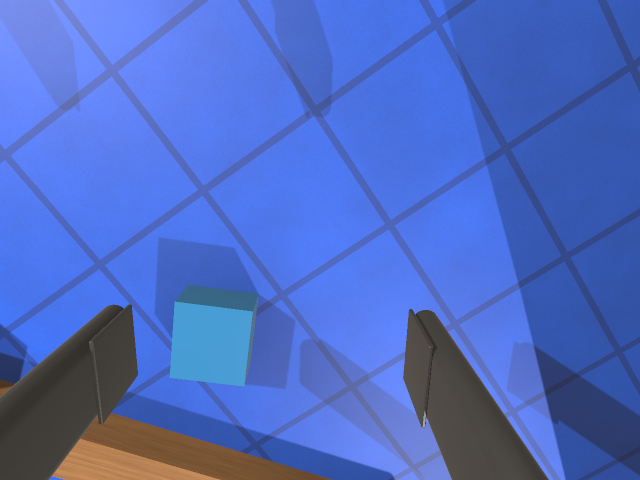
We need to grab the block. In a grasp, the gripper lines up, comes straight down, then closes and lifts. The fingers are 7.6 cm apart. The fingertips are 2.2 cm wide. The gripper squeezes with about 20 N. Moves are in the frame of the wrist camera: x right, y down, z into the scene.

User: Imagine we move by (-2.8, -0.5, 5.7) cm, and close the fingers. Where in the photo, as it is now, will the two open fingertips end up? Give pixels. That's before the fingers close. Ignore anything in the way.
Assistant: (128, 296) and (311, 299)

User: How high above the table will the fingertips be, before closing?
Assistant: 0.4 cm

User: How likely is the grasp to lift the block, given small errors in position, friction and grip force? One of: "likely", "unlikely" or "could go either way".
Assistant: likely
